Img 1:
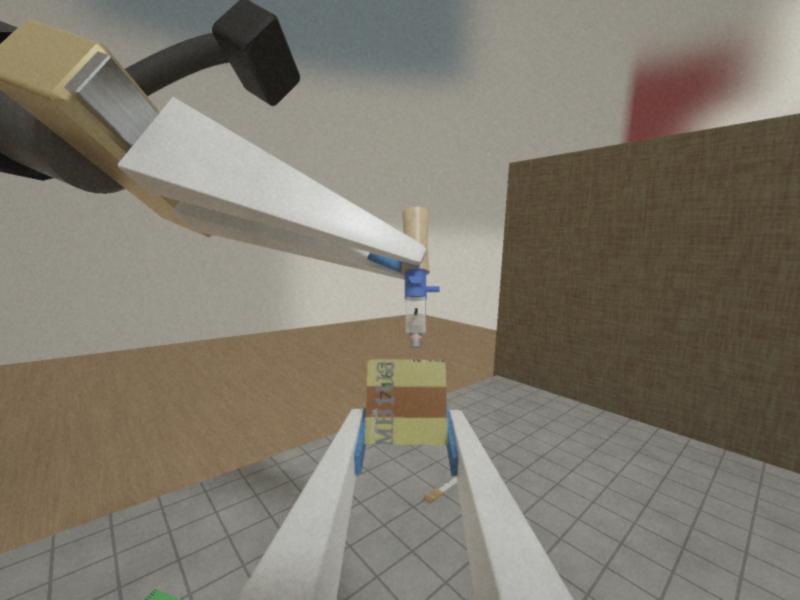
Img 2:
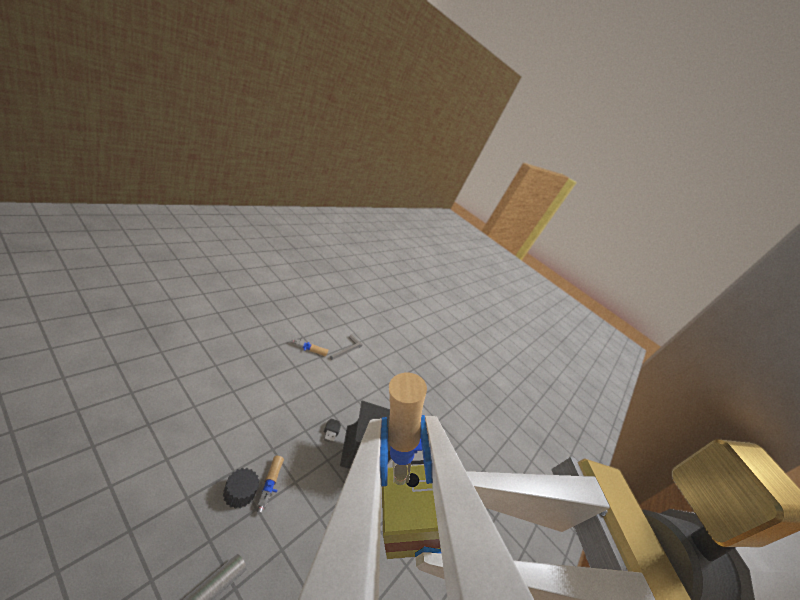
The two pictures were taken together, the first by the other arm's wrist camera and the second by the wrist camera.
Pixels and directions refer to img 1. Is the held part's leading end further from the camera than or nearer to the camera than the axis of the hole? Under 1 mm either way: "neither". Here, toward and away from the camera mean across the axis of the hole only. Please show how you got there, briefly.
Img 1: leading end at [415, 347], hole at [423, 364]
Img 2: leading end at [400, 479], hole at [412, 480]
Let g be the gap along the axis, d the offset away from img 1's camera, and s the offset to the right in img 1
s ≈ -3.1 mm
In img 1 it looks 6.7 mm out along the axis: 0.99 g - 0.14 d = 6.7
In img 2 it looks -4.8 mm across the axis (right is positive): -1.0 d - 0.02 s = -4.8
Solving: g = 7.5 mm, d = 4.9 mm
Answer: further
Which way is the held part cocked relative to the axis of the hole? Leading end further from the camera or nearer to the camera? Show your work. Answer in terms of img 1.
Leading end at [415, 347]
50 mm back along its center line: [415, 227]
If it were straight, that would be at [415, 232]
The difference has a component of 4.6 px nearer to the camera
At about 1.17 px/mm, that's 4.6 / 1.17 = 3.9 mm
Its back end leans asin(3.9 / 50) = 4° that way, so its leading end points further from the camera
Answer: further
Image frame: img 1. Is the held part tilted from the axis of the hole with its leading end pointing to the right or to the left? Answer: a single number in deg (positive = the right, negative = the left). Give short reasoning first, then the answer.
Leading end at [415, 347]
50 mm back along its center line: [415, 227]
If it were straight, that would be at [415, 232]
The difference has a component of 0.7 px to the right
At about 2.36 px/mm, that's 0.7 / 2.36 = 0.3 mm
Its back end leans asin(0.3 / 50) = 0° that way
Answer: 0
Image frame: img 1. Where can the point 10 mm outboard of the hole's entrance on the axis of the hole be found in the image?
[423, 338]
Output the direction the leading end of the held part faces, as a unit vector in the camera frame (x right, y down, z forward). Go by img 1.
[-0.01, 0.97, -0.24]
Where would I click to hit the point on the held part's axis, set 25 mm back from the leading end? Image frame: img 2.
[403, 444]
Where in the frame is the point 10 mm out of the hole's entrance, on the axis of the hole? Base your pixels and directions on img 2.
[411, 468]
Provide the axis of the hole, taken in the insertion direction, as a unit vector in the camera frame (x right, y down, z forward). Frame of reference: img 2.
[0.04, 0.79, 0.61]
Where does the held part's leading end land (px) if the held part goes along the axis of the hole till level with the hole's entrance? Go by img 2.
[400, 488]
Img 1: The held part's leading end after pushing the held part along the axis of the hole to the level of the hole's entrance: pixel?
[415, 366]
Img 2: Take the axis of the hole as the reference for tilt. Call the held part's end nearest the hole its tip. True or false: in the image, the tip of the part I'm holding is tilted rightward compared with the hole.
False
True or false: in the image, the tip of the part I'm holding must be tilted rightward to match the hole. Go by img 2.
True
